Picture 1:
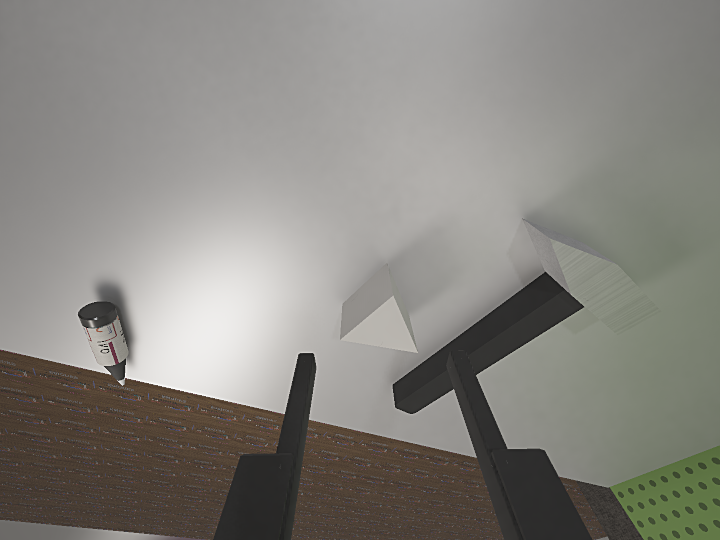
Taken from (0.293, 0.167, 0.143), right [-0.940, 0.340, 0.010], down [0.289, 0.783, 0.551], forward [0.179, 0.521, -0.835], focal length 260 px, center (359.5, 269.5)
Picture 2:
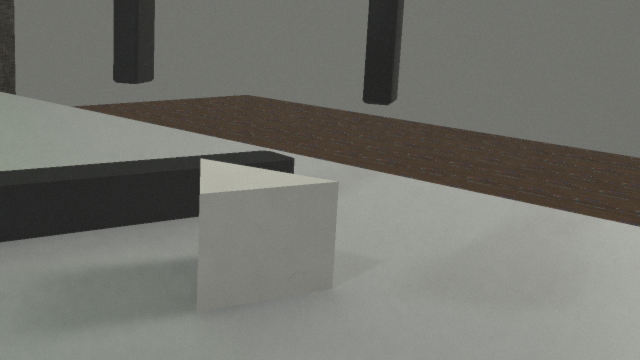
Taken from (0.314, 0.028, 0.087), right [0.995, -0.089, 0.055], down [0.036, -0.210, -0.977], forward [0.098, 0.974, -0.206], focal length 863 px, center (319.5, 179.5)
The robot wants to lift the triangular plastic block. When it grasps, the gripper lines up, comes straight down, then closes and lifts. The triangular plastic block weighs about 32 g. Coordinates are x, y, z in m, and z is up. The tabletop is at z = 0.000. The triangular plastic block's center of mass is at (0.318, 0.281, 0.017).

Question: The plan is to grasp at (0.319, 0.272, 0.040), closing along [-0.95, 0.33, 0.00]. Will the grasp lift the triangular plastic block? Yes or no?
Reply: No
